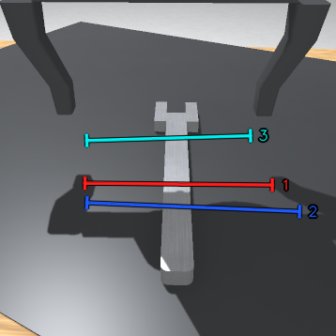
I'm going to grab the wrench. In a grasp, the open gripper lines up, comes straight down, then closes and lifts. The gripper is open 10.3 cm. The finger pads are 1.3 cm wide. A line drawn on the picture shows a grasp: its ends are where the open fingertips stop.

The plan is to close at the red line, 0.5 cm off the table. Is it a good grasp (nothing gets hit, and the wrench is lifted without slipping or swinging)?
Yes
